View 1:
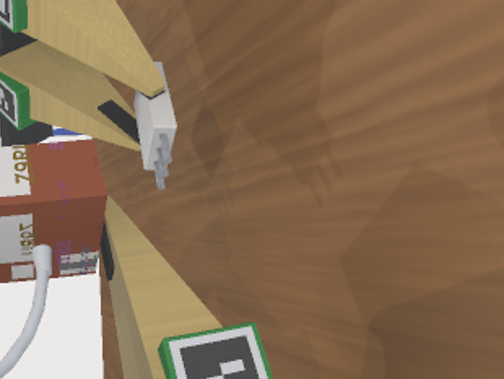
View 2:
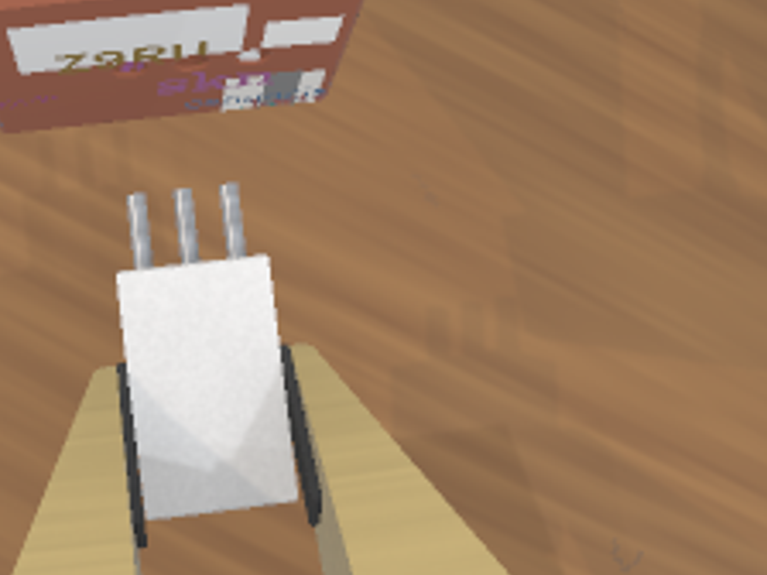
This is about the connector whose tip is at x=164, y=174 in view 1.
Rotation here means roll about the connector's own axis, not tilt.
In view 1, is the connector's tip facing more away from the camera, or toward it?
toward
